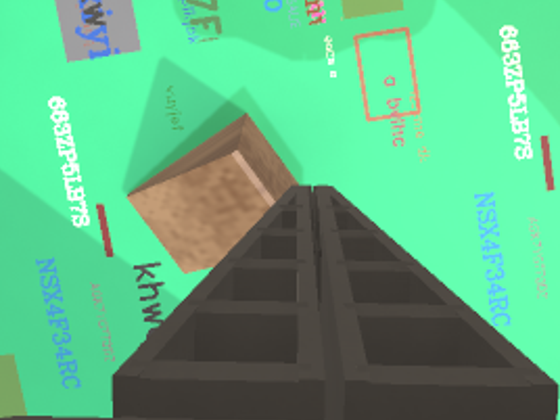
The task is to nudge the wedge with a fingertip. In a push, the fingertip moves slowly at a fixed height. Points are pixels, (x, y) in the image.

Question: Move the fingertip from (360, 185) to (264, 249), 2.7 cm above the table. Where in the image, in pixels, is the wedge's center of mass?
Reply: (228, 196)

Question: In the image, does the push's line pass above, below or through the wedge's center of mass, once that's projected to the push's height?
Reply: Below it

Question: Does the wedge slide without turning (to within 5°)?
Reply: No
